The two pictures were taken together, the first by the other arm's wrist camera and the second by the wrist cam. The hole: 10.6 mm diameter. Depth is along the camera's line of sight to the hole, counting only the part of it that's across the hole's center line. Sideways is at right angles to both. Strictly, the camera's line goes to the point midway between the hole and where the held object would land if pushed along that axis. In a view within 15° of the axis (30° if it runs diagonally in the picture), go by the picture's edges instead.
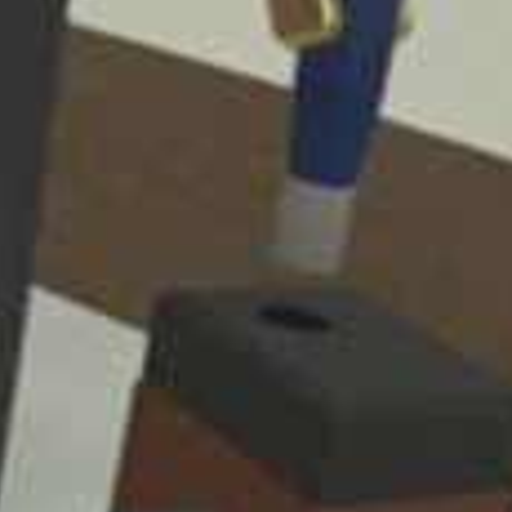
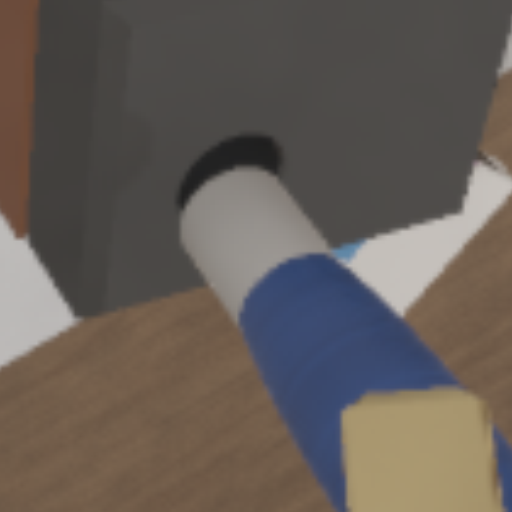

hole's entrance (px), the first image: (293, 317)
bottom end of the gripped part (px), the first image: (304, 263)
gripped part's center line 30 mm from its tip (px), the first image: (344, 57)
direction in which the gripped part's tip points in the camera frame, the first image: [-0.13, 0.93, 0.34]
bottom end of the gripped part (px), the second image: (229, 211)
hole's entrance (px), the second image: (231, 183)
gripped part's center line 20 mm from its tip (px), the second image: (338, 362)
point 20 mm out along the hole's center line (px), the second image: (342, 325)
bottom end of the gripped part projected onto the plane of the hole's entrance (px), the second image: (194, 166)
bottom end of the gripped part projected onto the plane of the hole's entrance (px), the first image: (294, 306)
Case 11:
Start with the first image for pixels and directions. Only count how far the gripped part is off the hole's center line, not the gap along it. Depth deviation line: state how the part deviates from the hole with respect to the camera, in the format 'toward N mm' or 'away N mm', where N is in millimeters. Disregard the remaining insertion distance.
away 5.4 mm
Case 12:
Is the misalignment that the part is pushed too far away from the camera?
Yes
